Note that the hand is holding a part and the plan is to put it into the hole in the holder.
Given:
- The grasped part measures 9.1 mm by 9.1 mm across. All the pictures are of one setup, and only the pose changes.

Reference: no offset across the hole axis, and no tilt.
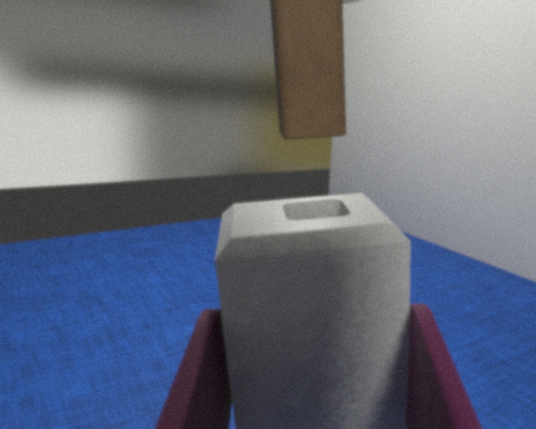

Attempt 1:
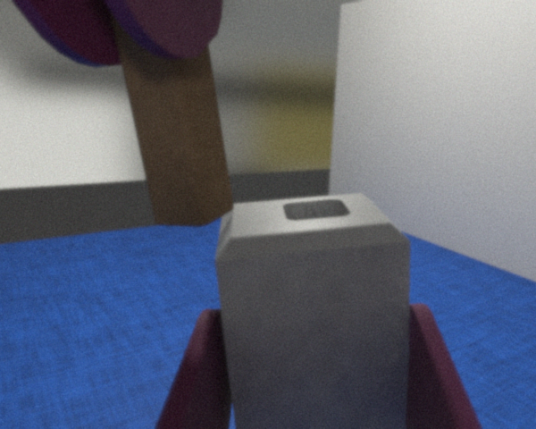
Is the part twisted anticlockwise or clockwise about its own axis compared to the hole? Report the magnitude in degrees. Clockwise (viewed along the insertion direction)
clockwise, 28 degrees

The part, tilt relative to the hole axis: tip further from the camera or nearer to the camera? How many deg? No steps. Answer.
0 degrees

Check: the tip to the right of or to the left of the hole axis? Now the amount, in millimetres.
left, 18 mm

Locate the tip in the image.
(196, 216)

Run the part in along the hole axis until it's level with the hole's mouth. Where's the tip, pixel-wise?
(196, 218)

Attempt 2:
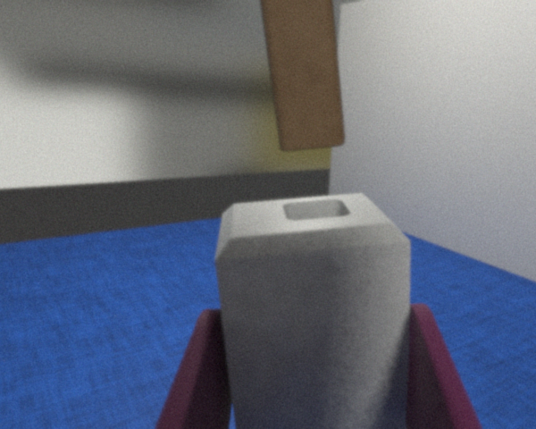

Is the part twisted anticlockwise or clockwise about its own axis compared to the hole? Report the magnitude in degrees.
clockwise, 12 degrees

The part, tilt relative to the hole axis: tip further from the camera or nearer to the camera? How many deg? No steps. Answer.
0 degrees

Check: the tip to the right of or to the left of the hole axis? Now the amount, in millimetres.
0 mm

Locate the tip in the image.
(314, 143)

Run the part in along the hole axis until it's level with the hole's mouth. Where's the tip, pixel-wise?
(317, 211)

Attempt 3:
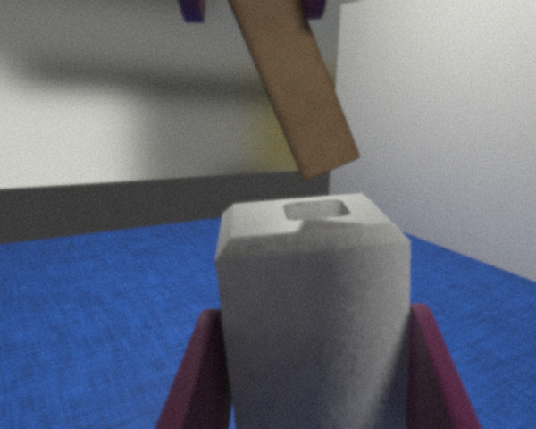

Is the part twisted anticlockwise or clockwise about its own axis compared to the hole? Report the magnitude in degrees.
clockwise, 3 degrees

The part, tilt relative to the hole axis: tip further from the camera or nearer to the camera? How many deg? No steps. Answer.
nearer, 5 degrees

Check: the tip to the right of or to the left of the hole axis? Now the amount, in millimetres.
right, 3 mm

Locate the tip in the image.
(330, 167)

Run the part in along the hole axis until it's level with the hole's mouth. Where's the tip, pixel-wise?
(331, 207)

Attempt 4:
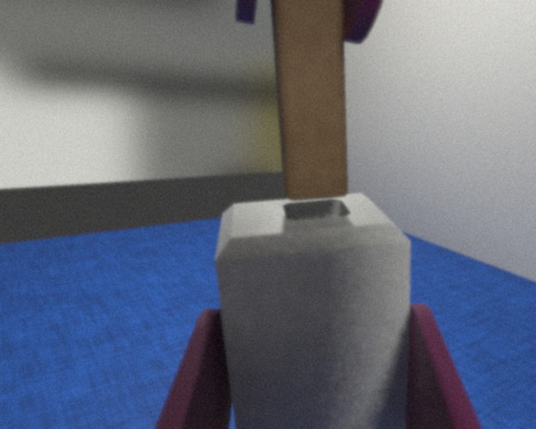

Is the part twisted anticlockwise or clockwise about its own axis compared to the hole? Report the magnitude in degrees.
0 degrees

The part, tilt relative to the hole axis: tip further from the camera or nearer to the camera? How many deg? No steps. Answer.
0 degrees

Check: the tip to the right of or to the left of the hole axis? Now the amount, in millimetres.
0 mm

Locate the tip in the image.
(314, 191)

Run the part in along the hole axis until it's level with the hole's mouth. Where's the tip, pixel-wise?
(315, 209)
